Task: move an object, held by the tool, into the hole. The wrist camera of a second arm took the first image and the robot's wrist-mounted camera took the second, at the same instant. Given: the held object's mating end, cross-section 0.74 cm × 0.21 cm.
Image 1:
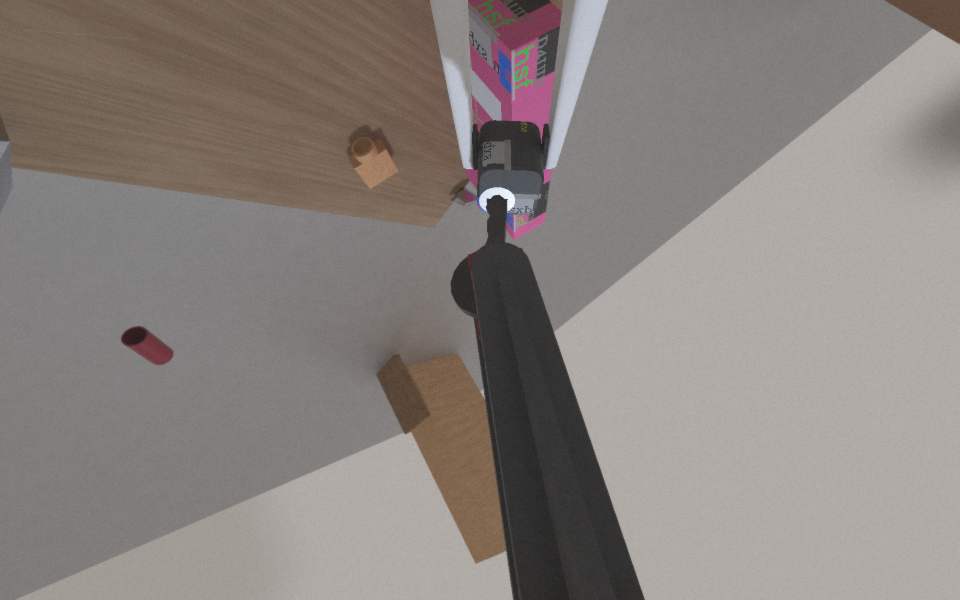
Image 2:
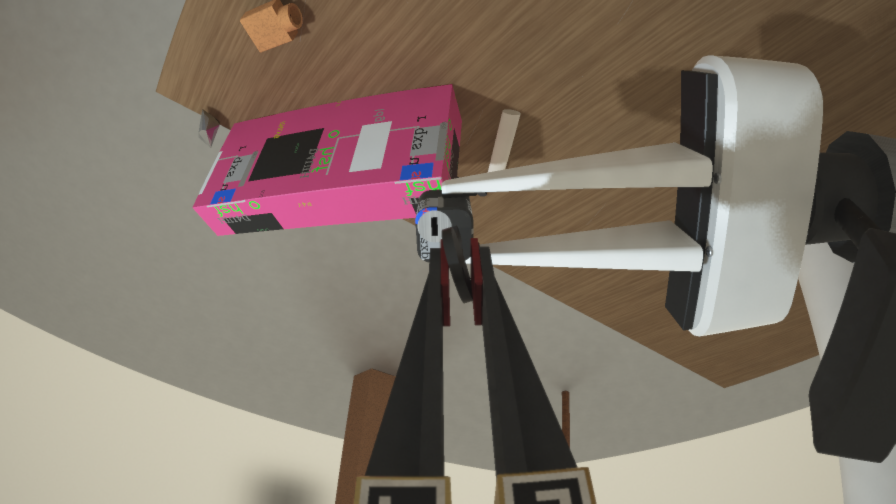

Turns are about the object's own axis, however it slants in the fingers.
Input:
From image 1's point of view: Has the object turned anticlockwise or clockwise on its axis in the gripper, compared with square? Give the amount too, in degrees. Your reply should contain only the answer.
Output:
16° anticlockwise
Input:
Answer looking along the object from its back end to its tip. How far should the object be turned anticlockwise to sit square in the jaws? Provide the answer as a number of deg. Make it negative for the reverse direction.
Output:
-16
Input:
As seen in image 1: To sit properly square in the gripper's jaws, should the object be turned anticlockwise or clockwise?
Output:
Clockwise
